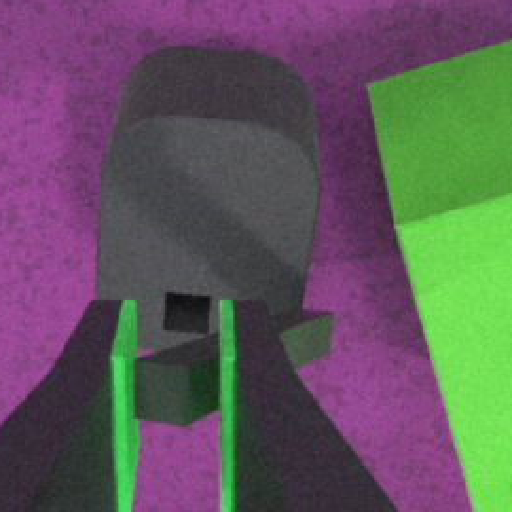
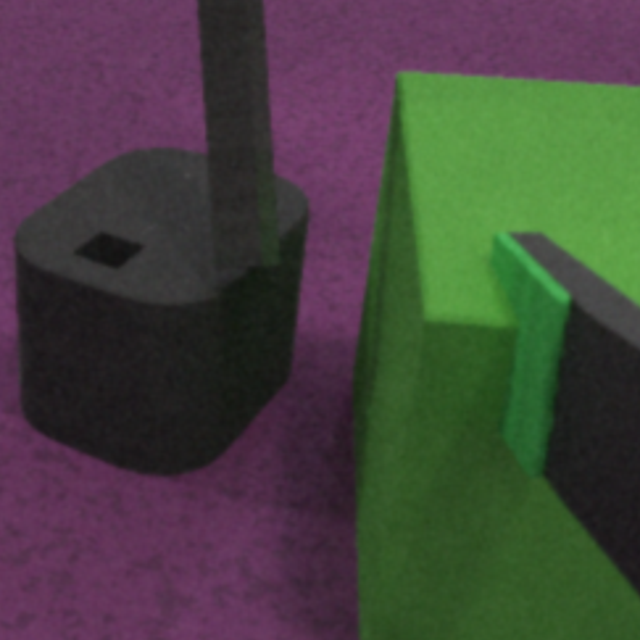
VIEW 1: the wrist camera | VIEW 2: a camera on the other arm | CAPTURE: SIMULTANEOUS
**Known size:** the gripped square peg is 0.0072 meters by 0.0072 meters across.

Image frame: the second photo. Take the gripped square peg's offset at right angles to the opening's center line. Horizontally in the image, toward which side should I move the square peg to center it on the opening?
The left.

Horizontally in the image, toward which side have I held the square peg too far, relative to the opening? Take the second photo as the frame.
The right.

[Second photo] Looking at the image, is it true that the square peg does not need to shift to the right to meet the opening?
Yes

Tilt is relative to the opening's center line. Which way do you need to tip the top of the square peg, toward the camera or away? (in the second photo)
toward

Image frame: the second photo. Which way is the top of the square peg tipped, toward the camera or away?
away

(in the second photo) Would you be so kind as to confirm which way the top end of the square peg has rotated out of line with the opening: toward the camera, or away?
Away

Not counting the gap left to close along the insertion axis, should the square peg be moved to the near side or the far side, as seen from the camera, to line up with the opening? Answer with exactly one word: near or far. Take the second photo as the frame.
far

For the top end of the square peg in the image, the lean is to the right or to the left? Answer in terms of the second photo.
left

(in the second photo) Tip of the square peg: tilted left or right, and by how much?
Right by 7°

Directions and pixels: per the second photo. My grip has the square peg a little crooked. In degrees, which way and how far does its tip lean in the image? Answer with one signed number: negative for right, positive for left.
-7°
